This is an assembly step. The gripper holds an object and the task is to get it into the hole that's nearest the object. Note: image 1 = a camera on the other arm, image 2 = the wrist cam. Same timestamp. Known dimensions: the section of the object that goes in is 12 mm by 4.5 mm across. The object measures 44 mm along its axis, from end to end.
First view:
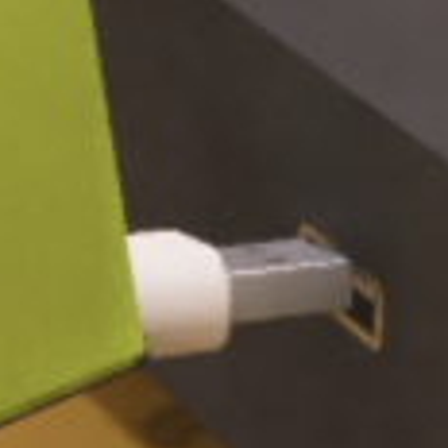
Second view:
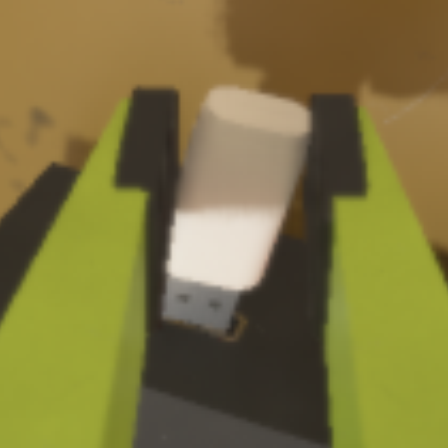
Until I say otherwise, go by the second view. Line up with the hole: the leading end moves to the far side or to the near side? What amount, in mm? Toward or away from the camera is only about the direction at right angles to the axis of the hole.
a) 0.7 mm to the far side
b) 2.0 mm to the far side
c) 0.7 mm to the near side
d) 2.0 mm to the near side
b
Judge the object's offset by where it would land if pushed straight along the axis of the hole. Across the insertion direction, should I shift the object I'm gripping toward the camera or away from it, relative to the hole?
I should shift it away from the camera.
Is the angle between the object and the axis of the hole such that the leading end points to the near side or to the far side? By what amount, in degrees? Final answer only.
Far side, 6°
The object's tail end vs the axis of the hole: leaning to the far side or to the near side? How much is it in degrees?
Near side, 6°
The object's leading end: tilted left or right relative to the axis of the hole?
Left
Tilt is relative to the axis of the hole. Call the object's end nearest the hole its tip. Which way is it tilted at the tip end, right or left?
left
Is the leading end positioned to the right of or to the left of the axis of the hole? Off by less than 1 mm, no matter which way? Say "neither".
Left
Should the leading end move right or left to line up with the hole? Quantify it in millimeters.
Right, 1.6 mm
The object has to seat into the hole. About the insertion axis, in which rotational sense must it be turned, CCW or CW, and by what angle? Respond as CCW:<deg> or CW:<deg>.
CW:17
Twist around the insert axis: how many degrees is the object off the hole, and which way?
17°, counterclockwise
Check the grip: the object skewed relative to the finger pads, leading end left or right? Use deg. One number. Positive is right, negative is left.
-13
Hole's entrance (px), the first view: [339, 285]
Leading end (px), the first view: [326, 273]
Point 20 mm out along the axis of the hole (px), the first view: [141, 339]
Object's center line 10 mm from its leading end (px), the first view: [220, 285]
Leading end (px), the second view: [192, 314]
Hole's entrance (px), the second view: [201, 317]
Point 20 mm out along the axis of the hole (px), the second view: [216, 223]
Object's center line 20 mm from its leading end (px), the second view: [220, 229]
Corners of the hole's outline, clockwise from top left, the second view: [172, 297], [241, 319], [232, 337], [161, 314]
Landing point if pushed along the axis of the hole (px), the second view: [191, 323]
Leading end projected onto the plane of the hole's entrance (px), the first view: [346, 267]
